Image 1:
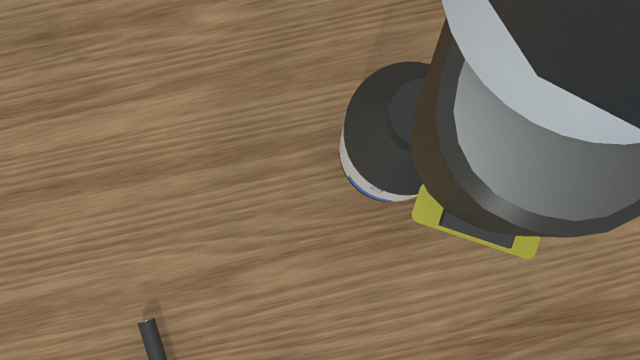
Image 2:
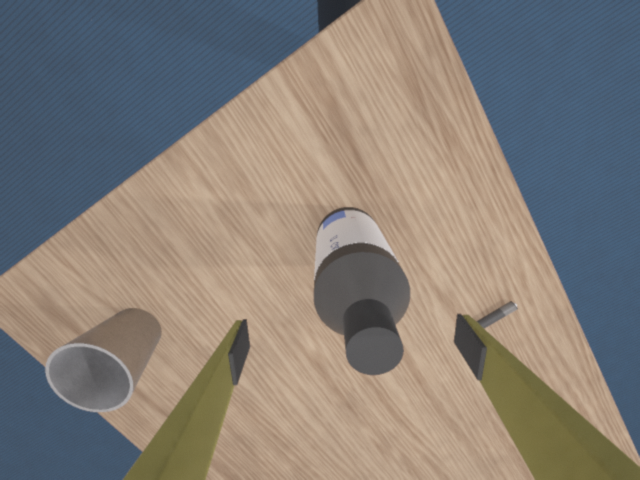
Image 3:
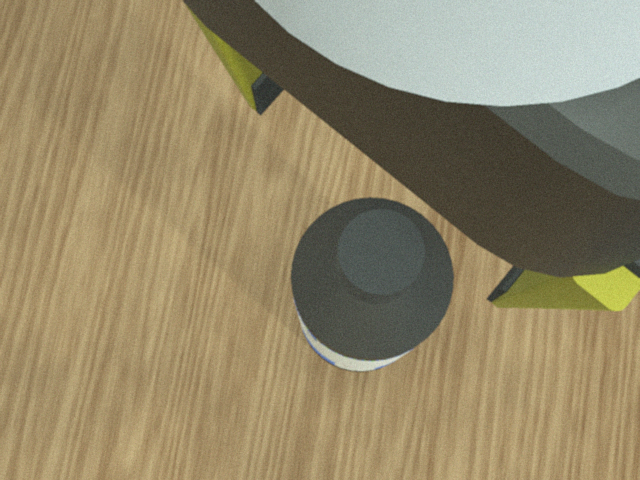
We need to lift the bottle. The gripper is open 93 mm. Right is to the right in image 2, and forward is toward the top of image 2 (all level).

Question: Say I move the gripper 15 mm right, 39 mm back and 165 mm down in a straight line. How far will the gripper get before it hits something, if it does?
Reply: About 117 mm
